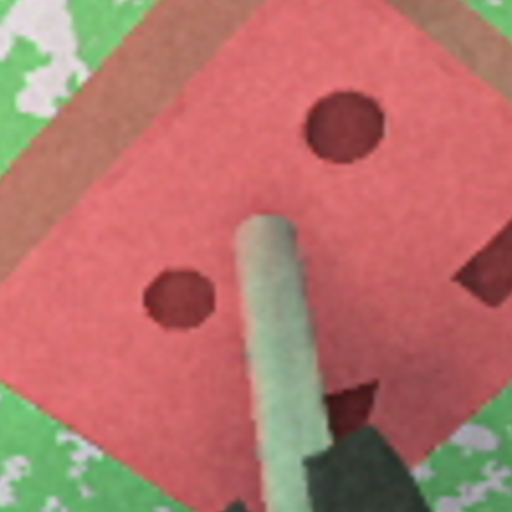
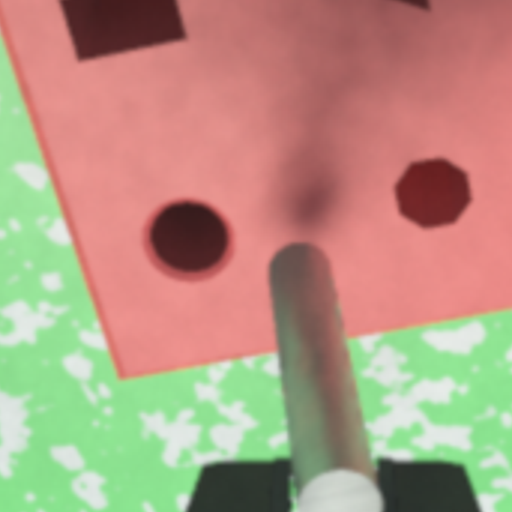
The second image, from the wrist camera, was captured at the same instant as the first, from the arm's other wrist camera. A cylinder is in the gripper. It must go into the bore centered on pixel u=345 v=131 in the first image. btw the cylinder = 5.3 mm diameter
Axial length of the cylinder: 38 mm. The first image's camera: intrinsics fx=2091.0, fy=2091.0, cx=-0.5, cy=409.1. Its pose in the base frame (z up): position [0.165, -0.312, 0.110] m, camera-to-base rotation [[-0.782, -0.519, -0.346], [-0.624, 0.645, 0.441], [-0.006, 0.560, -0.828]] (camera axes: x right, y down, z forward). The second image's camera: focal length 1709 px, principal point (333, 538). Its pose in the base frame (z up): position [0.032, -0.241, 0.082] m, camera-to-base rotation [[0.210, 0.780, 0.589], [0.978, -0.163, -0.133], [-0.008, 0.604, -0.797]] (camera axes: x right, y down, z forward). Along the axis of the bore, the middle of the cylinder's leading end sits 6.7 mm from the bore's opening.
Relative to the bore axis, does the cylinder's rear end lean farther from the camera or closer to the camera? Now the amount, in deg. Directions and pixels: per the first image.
8° farther
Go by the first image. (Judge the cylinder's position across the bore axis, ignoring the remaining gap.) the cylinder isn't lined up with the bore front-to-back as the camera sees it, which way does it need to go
forward, toward the camera
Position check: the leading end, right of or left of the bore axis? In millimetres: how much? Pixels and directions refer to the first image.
9 mm left
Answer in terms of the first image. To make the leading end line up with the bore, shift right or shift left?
right
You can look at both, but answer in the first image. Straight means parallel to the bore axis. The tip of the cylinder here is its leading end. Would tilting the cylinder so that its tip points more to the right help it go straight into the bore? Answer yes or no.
no
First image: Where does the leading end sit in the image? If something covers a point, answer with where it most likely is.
(264, 239)
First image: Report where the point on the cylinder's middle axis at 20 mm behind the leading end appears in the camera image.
(287, 401)
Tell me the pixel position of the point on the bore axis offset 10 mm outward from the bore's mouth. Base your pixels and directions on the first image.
(362, 188)
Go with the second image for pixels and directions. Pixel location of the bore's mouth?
(188, 240)
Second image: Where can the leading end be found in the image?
(299, 272)
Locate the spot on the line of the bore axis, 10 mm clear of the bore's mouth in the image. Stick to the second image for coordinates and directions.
(179, 299)
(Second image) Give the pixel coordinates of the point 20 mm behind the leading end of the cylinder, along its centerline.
(317, 379)
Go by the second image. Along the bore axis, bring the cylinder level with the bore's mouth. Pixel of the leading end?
(301, 234)
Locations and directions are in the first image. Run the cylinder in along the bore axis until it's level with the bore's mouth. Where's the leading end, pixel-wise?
(256, 200)
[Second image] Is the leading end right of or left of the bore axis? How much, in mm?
9 mm right
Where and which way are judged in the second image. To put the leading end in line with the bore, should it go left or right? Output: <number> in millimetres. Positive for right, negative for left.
-9
